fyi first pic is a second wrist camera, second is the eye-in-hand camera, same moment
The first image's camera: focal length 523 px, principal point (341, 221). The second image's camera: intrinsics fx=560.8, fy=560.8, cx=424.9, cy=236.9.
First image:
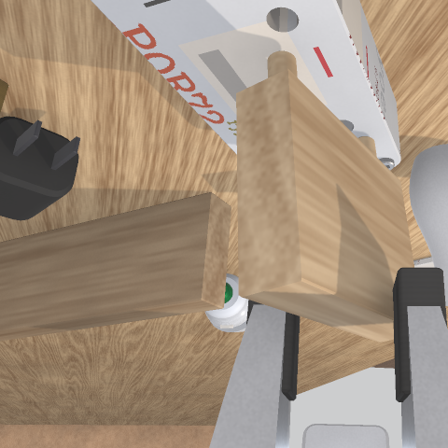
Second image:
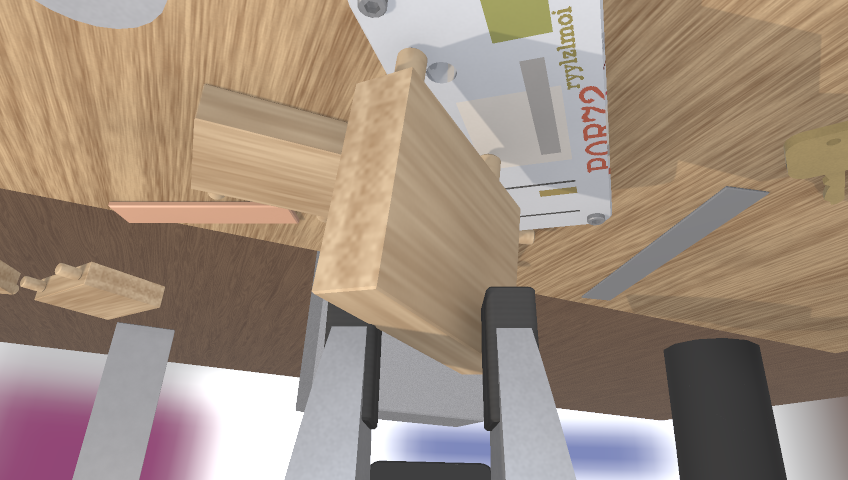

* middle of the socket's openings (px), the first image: (316, 81)
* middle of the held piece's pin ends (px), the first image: (327, 105)
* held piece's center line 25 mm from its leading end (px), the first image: (335, 185)
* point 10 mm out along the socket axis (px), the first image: (316, 112)
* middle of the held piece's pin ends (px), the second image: (455, 114)
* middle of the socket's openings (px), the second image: (464, 126)
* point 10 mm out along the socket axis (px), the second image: (463, 158)
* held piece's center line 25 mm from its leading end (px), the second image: (445, 199)
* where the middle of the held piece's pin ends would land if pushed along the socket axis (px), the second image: (455, 108)
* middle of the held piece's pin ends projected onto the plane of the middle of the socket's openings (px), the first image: (327, 99)
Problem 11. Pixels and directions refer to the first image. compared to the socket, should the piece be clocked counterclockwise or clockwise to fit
clockwise
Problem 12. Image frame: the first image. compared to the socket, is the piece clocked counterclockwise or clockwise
counterclockwise
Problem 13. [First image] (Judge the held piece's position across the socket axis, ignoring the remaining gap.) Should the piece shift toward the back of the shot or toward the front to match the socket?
Toward the front
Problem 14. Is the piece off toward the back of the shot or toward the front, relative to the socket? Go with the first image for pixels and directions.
Toward the back
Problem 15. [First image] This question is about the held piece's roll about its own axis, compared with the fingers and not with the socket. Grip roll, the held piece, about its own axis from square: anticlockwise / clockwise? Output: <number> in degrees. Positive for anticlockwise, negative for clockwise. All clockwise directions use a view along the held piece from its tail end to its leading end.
29
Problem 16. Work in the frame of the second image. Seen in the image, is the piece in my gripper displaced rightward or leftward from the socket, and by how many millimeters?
Leftward, 2 mm
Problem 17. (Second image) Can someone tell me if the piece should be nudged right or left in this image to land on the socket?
It should be nudged right.
